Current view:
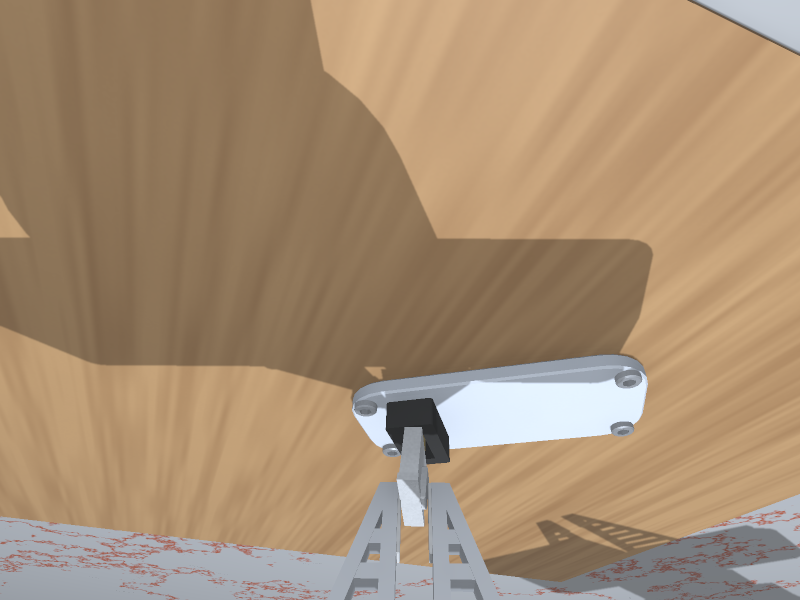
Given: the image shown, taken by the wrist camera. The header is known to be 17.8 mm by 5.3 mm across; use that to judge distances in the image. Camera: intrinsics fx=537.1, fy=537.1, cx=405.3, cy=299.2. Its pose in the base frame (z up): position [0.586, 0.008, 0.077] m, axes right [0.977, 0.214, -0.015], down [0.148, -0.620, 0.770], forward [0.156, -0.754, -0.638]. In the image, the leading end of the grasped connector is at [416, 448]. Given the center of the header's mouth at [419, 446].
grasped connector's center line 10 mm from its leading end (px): [413, 479]
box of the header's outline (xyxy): [402, 431, 435, 459]
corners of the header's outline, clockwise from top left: [402, 433], [421, 431], [435, 458], [417, 459]
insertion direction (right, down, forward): [0.02, -0.77, 0.64]
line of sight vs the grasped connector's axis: 51°
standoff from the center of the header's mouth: 3.6 mm
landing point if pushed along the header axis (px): [416, 435]
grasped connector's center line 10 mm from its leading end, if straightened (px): [416, 485]

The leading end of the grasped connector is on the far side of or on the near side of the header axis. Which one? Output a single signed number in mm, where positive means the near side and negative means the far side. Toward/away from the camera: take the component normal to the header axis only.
6.8

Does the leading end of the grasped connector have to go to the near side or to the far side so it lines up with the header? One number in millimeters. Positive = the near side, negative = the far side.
-6.8

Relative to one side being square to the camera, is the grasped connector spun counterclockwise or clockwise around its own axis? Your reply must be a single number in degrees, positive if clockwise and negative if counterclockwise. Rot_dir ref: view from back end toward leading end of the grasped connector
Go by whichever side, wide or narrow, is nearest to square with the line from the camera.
-9

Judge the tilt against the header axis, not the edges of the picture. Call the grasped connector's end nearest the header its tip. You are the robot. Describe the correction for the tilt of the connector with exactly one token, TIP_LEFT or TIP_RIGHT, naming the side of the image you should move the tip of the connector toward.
TIP_LEFT

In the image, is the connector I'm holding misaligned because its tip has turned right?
Yes

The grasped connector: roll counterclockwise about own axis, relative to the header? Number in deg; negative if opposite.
-8

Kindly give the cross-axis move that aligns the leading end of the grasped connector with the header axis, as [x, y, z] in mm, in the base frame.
[2.4, -6.4, 0.0]

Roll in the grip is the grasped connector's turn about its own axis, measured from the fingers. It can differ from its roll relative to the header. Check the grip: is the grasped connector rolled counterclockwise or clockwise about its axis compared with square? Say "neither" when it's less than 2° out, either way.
counterclockwise

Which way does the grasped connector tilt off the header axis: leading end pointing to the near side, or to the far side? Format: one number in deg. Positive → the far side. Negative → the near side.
15

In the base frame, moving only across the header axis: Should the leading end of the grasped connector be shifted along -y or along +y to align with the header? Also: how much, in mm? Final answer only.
6.4 mm -y
